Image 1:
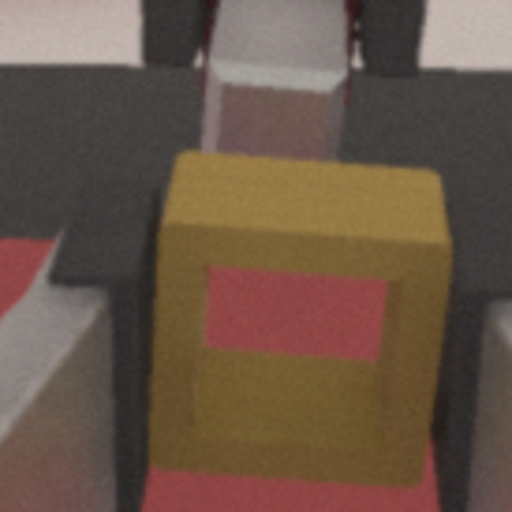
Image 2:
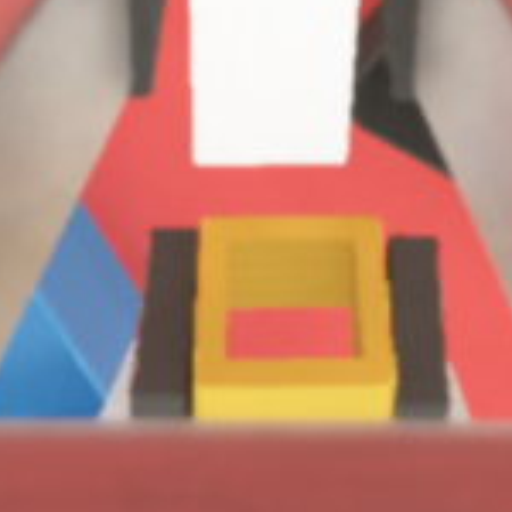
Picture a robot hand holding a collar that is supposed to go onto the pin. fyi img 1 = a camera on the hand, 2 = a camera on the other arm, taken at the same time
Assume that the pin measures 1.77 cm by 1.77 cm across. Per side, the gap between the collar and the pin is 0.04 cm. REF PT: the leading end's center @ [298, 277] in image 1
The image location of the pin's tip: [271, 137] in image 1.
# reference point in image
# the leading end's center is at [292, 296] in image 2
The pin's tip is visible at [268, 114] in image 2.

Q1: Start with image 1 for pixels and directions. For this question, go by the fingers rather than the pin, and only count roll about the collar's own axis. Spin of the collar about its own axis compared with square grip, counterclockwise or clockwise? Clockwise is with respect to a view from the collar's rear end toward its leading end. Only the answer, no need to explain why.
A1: clockwise
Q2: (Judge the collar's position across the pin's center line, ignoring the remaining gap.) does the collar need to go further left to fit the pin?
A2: yes
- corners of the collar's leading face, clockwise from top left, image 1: [176, 149], [441, 170], [412, 396], [164, 377]
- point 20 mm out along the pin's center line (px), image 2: [266, 216]
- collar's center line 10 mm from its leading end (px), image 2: [291, 338]
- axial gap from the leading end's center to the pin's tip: 38 mm
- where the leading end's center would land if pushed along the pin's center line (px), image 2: [300, 115]
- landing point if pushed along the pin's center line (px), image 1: [302, 138]
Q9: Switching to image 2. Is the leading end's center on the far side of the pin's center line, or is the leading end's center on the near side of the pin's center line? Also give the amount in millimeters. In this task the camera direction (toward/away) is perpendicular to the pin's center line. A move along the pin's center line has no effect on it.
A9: 0 mm
